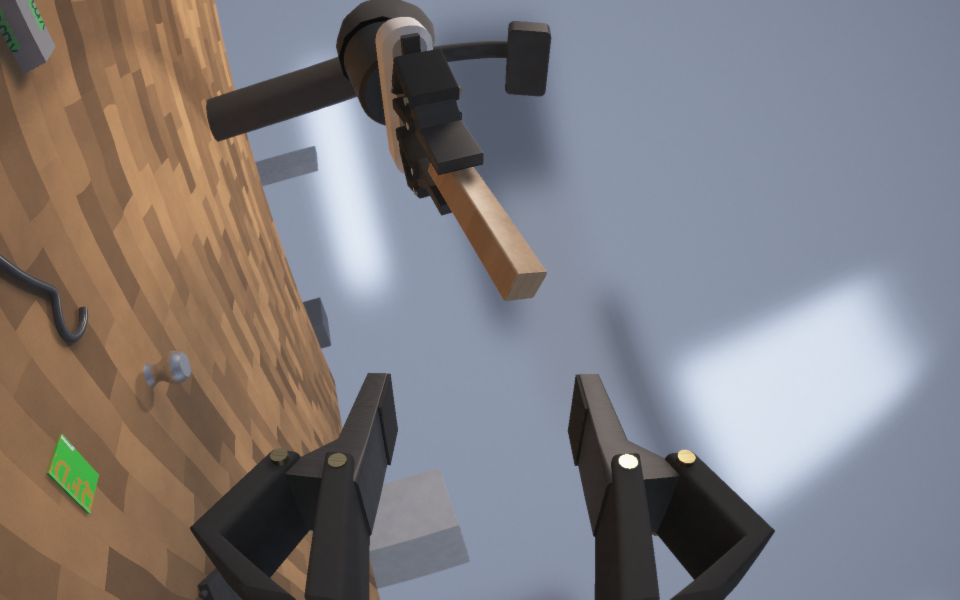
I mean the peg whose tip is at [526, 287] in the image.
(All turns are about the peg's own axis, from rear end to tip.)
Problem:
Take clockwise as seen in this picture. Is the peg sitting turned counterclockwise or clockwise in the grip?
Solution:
clockwise

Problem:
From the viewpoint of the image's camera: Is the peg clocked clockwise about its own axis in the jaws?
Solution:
yes
